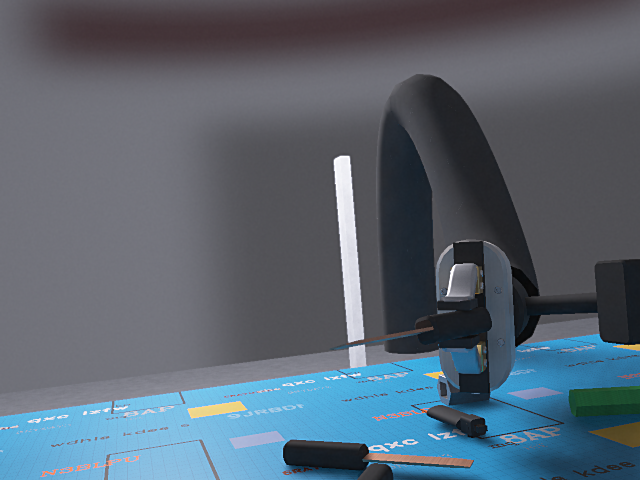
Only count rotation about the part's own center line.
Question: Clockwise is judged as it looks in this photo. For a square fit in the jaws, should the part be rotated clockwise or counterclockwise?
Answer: Clockwise
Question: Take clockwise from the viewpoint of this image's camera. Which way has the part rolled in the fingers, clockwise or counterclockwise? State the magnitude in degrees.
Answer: Counterclockwise, 15 deg
